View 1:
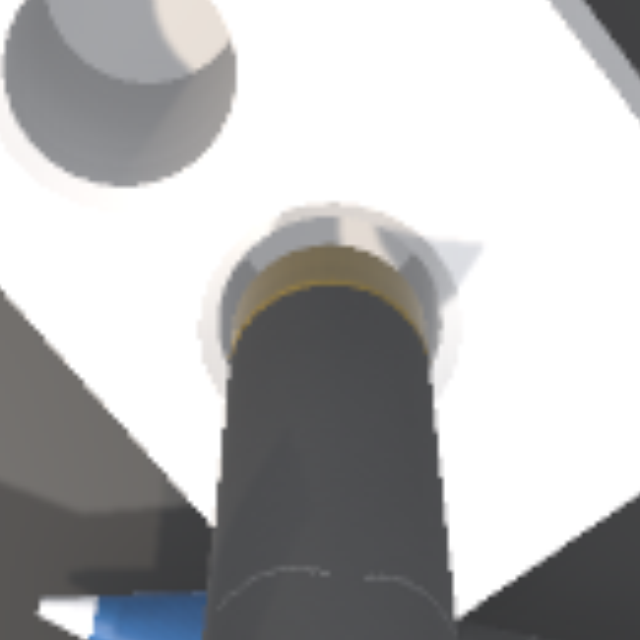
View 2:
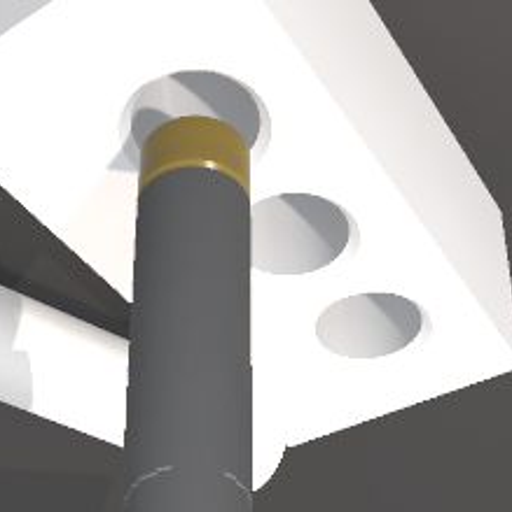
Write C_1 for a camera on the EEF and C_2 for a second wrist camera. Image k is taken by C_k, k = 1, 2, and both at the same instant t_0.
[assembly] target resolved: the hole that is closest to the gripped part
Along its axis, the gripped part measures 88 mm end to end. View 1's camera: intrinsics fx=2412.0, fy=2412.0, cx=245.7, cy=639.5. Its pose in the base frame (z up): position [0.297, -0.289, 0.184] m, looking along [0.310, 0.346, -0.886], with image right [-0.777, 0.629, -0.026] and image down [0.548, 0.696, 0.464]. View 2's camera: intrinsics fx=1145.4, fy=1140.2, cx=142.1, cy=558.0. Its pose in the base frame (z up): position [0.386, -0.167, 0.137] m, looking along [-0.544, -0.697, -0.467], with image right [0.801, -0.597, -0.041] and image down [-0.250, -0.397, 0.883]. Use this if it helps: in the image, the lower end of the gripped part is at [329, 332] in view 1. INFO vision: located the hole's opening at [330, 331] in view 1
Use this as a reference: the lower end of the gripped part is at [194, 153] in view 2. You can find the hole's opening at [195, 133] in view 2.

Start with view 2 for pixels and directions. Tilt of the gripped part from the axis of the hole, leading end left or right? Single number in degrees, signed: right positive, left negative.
0

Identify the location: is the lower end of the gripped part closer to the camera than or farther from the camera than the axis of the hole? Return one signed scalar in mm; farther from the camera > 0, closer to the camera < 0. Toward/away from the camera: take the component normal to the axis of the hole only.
1

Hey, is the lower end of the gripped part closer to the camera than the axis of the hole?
No

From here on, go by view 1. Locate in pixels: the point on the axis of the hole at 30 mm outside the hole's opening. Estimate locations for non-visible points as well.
[332, 519]

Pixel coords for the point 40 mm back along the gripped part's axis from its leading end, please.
[329, 606]

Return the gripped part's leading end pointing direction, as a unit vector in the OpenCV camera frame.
[0.03, -0.46, 0.89]

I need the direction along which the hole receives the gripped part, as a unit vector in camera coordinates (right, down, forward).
[0.03, -0.46, 0.89]

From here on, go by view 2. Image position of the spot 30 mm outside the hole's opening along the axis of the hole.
[189, 337]

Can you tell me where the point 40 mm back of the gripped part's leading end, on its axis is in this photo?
[188, 441]

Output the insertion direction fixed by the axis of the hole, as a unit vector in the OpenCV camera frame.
[0.04, -0.88, 0.47]

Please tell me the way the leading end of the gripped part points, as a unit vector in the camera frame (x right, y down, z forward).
[0.04, -0.88, 0.47]

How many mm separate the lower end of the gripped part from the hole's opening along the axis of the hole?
2 mm

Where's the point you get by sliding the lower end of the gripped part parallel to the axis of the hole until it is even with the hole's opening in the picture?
[195, 138]

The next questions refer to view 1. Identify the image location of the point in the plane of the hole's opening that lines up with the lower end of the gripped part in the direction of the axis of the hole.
[328, 319]
